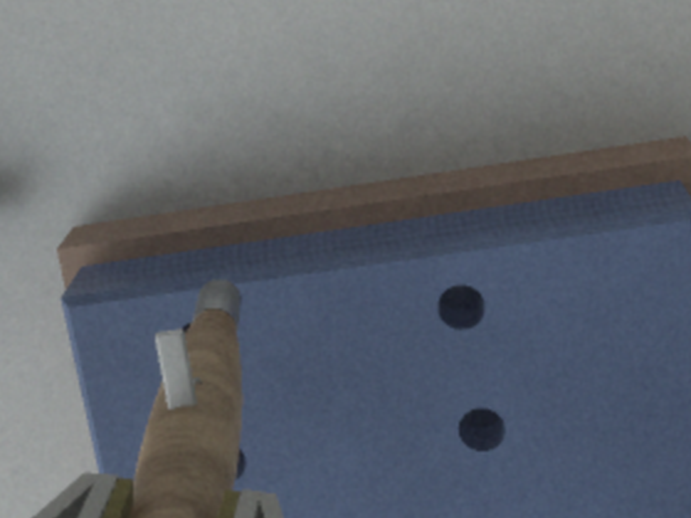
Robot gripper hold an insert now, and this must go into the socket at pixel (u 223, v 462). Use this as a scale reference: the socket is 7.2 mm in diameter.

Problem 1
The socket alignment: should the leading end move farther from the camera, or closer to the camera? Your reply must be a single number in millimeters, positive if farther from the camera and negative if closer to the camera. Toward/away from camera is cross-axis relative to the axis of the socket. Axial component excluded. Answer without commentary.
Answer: 31
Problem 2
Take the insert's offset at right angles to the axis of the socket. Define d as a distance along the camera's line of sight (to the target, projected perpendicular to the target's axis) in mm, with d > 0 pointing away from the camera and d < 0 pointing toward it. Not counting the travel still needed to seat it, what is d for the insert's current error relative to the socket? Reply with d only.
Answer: -31
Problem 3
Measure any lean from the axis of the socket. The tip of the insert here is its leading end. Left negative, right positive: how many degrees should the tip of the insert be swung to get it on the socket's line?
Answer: 4°
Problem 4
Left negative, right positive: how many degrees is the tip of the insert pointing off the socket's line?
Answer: -4°
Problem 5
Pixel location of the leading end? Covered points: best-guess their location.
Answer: [219, 299]
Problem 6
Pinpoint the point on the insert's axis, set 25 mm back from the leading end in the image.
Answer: [205, 373]
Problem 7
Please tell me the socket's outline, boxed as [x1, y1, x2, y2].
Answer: [200, 440, 246, 483]
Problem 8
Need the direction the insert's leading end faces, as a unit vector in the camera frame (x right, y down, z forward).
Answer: [0.03, -0.19, 0.98]
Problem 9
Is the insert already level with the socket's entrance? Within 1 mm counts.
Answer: No
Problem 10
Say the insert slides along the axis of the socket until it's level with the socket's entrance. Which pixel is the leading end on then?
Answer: [231, 266]
